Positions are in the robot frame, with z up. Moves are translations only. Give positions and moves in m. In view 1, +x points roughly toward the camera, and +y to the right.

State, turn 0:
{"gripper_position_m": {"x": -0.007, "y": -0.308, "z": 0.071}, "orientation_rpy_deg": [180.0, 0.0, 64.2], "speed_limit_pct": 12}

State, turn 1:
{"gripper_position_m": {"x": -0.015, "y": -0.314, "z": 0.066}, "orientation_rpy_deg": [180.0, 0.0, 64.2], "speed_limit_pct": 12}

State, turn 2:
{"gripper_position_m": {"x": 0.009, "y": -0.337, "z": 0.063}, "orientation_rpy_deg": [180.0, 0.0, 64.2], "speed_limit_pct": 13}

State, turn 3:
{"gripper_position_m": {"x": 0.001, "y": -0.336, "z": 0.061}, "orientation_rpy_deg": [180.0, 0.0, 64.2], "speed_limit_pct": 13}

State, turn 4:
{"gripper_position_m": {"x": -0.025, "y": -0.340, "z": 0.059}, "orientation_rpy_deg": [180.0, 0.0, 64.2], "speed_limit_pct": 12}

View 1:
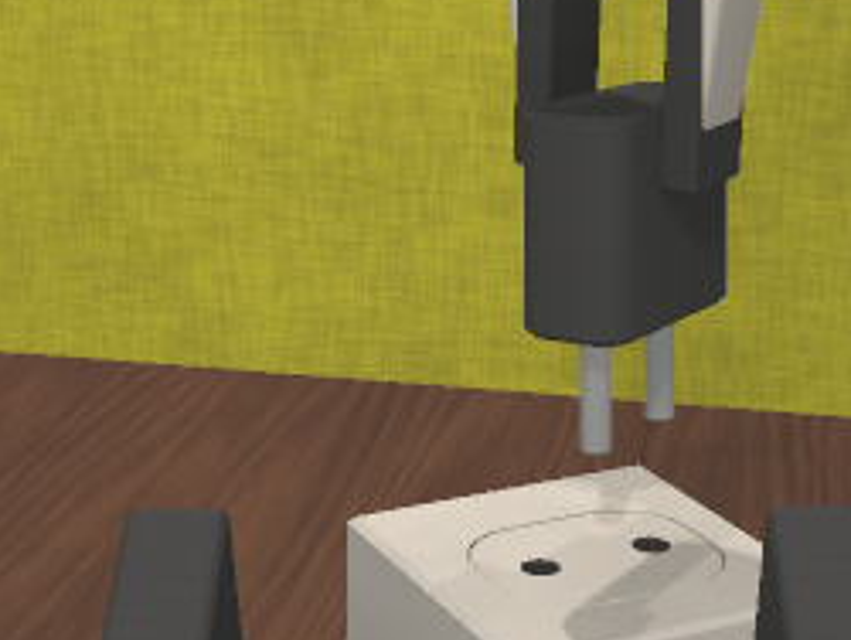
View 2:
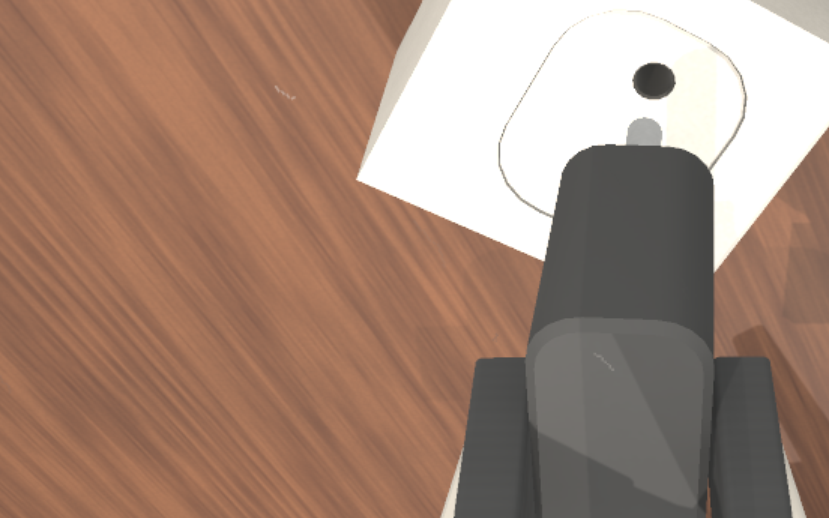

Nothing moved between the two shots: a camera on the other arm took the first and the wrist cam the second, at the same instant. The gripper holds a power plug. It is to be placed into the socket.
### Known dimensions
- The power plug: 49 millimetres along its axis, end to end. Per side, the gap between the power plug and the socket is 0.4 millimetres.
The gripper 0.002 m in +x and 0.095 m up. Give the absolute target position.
{"x": -0.023, "y": -0.340, "z": 0.154}
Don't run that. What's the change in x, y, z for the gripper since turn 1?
{"x": -0.010, "y": -0.026, "z": -0.007}
